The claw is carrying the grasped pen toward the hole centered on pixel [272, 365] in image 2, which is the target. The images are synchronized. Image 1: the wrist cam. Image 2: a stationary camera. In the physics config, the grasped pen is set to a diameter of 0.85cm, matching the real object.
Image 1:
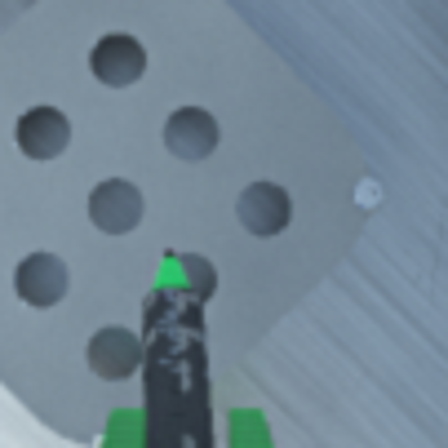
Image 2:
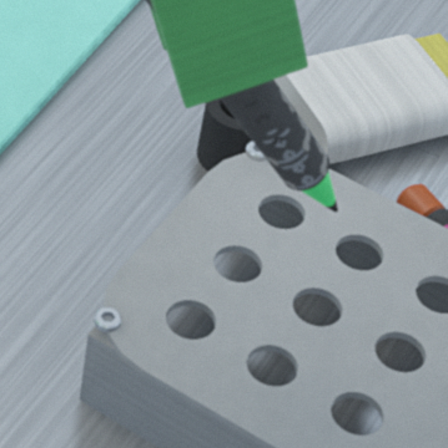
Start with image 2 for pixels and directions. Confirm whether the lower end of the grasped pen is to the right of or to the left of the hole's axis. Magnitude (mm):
right, 3.4 mm
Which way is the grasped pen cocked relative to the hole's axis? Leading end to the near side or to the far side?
far side
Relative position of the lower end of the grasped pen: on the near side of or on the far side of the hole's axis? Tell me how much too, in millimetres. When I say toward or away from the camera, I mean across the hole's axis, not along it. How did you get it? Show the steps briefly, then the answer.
Leading end at [336, 210], hole at [272, 365]
Gap along the axis ≈ 39.0 mm
Pushed straight in, it lands at [296, 347]
Its miss has a component of 24.0 px to the far side
Scale that way ≈ 4.05 px/mm
Offset = 24.0 / 4.05 = 5.9 mm
Answer: far side, 5.9 mm
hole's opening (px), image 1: [189, 280]
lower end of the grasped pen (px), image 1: [169, 250]
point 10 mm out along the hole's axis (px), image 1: [190, 283]
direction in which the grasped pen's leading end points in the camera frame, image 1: [-0.04, -0.71, 0.70]
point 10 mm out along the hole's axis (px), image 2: [281, 332]
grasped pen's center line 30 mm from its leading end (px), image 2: [269, 119]
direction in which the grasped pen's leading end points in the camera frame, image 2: [0.49, 0.50, 0.72]
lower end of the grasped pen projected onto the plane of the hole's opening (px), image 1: [168, 247]
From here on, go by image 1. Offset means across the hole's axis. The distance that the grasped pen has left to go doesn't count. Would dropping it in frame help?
Yes
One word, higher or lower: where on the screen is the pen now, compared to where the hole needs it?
higher
